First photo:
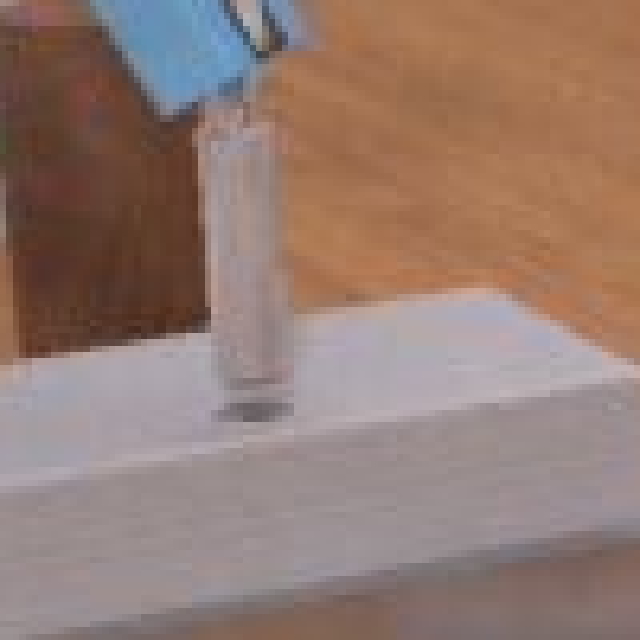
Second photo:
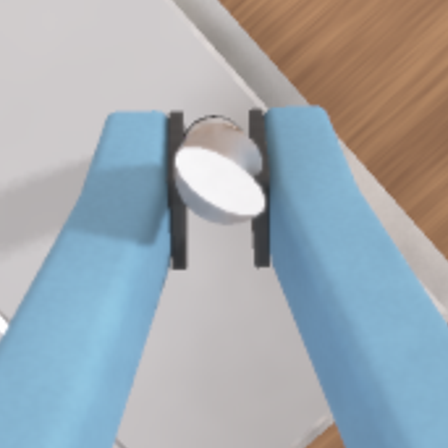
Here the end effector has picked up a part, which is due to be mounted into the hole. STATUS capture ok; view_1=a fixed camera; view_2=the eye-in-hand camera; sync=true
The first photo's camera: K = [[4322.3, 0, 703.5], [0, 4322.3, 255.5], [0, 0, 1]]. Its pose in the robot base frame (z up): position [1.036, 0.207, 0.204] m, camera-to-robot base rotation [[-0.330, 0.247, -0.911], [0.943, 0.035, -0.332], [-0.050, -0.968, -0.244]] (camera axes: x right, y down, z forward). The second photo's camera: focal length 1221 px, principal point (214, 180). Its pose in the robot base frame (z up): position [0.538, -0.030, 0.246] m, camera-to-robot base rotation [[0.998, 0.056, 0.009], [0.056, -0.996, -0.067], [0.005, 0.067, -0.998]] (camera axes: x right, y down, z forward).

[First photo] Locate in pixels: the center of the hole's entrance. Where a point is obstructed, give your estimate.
(254, 412)

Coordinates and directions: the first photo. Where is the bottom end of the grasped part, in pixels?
(253, 378)

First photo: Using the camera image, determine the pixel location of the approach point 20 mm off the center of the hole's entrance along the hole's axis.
(242, 265)

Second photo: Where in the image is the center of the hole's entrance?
(213, 149)

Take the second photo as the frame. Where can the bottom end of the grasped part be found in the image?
(214, 148)

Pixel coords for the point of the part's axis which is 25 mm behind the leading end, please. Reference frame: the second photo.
(215, 156)

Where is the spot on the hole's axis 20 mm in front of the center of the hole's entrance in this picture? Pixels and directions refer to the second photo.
(214, 155)

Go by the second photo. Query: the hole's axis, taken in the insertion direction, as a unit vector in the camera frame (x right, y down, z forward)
[-0.01, -0.07, 1.00]

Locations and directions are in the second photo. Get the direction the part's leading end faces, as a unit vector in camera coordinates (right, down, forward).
[-0.01, -0.07, 1.00]

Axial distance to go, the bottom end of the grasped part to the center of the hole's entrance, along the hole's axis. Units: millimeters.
5 mm

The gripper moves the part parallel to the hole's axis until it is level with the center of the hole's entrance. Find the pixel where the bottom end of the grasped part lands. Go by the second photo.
(214, 147)

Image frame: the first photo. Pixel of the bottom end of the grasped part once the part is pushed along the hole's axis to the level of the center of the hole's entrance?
(256, 412)

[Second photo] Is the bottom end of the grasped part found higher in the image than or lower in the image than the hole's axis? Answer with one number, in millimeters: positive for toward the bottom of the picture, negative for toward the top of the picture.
0

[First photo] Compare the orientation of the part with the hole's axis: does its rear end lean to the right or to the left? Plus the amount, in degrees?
0.1° left
